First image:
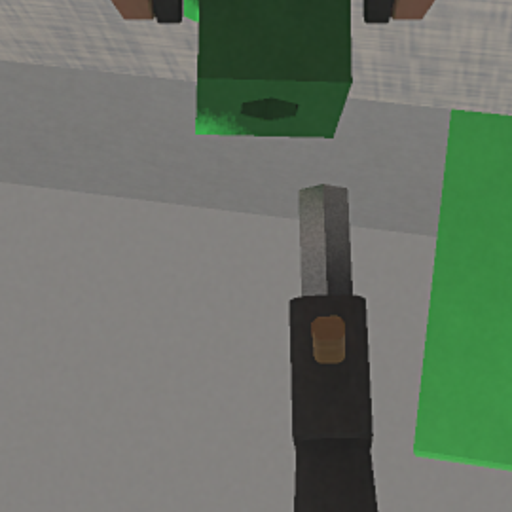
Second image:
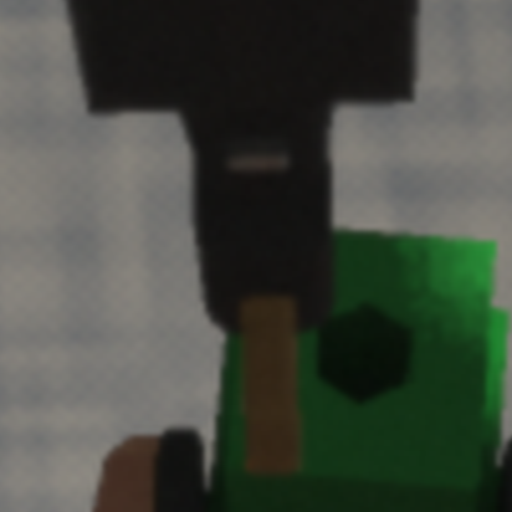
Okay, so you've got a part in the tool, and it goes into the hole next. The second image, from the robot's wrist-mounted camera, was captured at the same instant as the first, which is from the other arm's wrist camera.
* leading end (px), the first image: (323, 193)
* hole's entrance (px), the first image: (269, 110)
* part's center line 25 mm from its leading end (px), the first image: (334, 481)
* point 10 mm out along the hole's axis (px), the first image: (268, 214)
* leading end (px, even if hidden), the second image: (272, 281)
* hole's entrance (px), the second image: (363, 352)
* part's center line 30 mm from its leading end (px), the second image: (254, 50)
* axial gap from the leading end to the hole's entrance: 7.7 mm
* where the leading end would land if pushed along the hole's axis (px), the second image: (272, 335)
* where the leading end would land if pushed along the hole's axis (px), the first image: (322, 113)
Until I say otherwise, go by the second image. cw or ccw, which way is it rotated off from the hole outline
ccw
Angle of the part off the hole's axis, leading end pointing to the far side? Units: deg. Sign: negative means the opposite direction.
3
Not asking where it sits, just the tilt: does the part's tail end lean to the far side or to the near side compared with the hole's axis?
near side
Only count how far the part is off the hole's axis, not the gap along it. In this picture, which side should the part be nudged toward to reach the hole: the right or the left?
It should be nudged toward the right.
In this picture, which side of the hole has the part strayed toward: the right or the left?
It has strayed toward the left.
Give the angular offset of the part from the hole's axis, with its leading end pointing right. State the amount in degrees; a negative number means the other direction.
1
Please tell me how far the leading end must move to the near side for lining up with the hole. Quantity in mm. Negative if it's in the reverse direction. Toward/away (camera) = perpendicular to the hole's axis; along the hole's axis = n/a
0.9
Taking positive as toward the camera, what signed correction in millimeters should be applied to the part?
+0.9 mm
